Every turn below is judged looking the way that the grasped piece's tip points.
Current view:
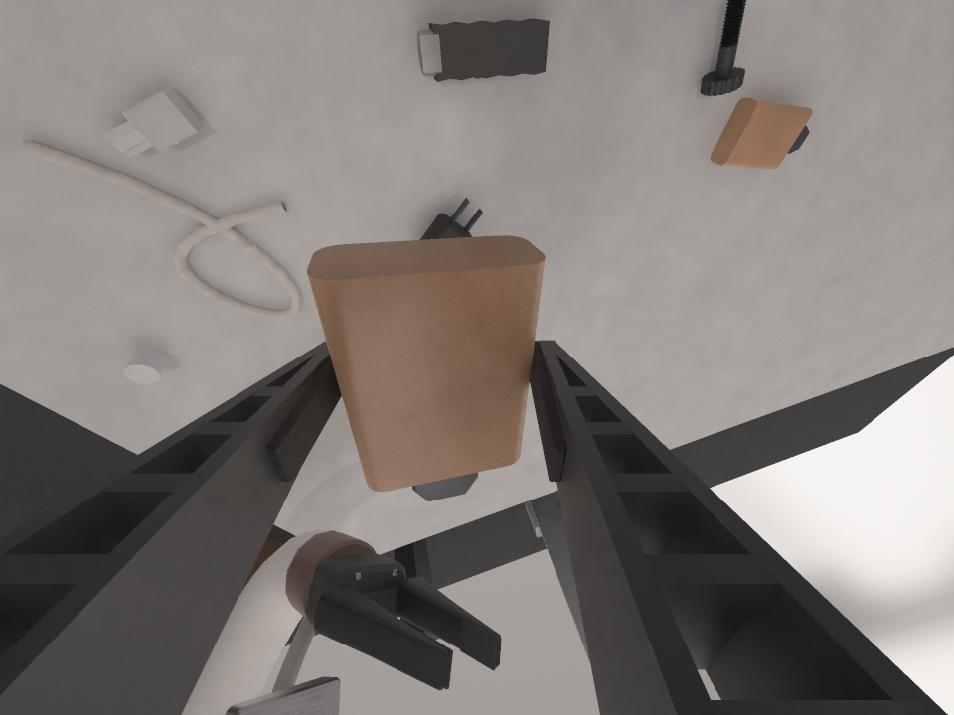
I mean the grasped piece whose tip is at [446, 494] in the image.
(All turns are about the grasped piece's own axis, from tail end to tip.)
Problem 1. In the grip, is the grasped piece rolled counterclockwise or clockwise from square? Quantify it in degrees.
Counterclockwise, 15 deg
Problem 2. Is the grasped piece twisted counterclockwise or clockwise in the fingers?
Counterclockwise
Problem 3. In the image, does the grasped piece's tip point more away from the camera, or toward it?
Away
